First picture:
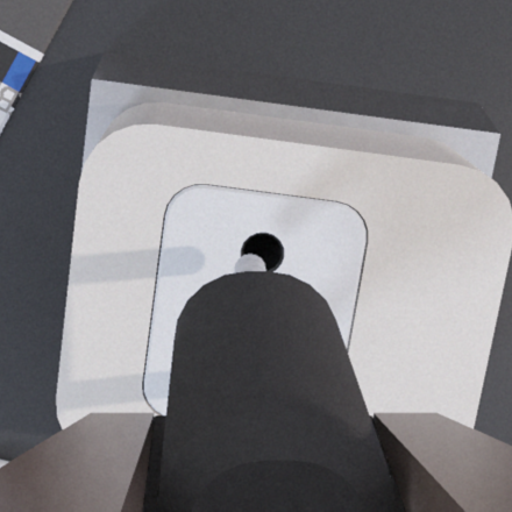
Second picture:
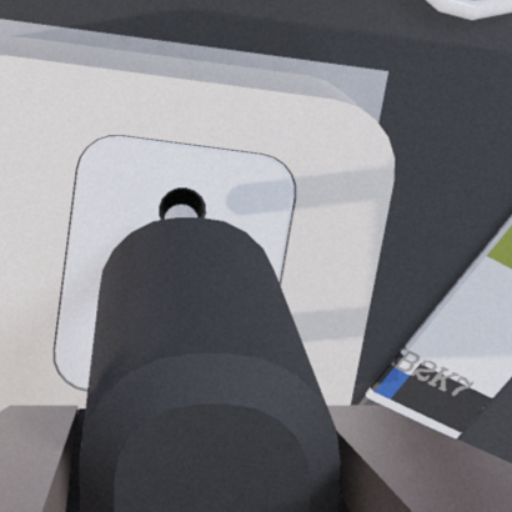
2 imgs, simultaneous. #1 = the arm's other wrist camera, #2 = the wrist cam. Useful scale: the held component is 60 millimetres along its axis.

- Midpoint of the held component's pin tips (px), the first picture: (249, 331)
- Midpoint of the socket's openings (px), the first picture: (253, 314)
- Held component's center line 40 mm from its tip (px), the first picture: (264, 480)
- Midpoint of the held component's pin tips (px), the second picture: (180, 288)
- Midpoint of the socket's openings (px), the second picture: (172, 276)
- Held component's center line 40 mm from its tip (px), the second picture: (196, 438)
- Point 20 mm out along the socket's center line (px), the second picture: (177, 332)
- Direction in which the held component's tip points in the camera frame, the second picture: [0.00, -0.22, 0.98]
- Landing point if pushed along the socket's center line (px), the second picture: (178, 273)
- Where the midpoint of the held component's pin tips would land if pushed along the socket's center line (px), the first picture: (247, 316)
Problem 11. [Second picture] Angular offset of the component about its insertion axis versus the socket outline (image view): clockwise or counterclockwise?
counterclockwise
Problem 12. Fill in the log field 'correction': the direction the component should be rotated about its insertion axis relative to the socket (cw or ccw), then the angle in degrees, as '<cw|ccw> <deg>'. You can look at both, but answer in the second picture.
cw 8
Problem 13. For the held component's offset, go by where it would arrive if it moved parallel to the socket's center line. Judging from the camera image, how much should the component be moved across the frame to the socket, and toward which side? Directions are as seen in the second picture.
1 mm toward the left
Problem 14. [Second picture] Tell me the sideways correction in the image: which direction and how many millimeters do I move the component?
Left, 1 mm
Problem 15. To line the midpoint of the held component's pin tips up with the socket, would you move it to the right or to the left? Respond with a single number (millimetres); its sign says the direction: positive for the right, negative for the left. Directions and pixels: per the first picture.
1
